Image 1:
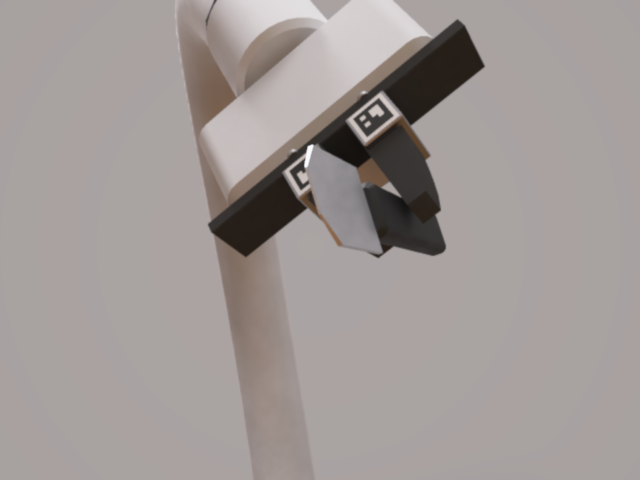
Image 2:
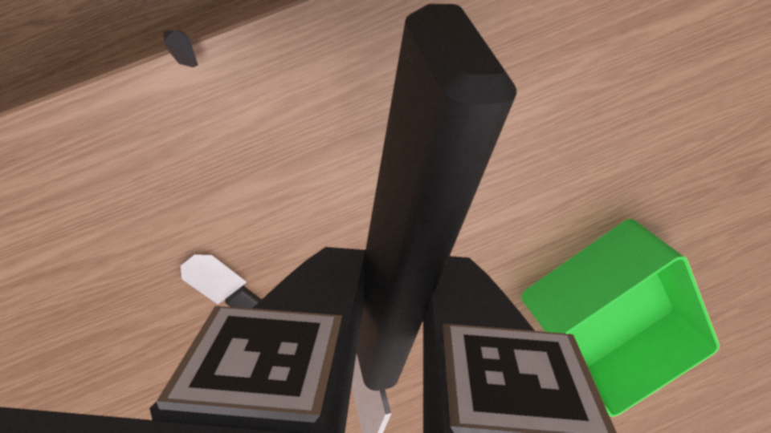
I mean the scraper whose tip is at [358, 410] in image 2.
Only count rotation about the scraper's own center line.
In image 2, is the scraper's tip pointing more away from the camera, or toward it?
Away

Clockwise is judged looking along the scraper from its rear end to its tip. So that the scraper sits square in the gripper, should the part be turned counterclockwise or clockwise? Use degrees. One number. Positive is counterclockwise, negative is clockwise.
-19

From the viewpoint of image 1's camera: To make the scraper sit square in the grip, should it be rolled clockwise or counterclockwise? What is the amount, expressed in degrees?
Counterclockwise, 19°

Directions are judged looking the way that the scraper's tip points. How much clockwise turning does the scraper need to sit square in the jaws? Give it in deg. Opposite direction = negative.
19

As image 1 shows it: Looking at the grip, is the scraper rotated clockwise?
Yes
